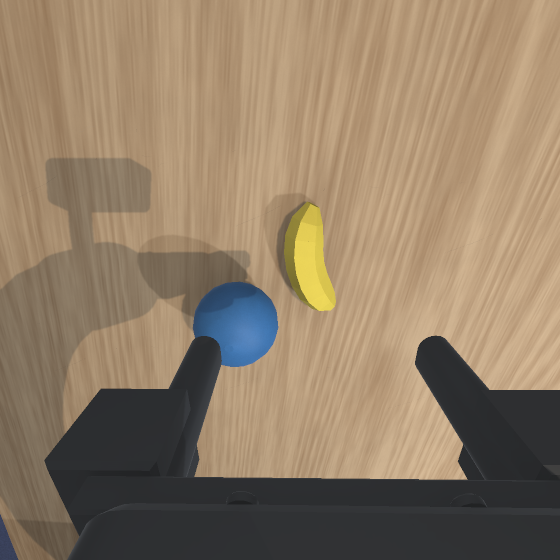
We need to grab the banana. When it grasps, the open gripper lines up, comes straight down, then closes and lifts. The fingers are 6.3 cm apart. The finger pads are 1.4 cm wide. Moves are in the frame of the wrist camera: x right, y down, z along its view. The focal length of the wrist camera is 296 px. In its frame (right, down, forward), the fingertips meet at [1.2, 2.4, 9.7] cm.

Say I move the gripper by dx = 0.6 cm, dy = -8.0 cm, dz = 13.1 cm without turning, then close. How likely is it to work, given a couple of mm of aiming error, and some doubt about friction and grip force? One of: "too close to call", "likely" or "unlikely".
unlikely

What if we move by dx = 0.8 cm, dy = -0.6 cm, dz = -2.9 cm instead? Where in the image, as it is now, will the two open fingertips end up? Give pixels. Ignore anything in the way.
[231, 357] and [507, 358]

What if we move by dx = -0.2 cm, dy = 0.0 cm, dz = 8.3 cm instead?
[245, 319] and [349, 319]

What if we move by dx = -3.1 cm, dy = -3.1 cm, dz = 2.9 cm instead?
[163, 263] and [311, 262]
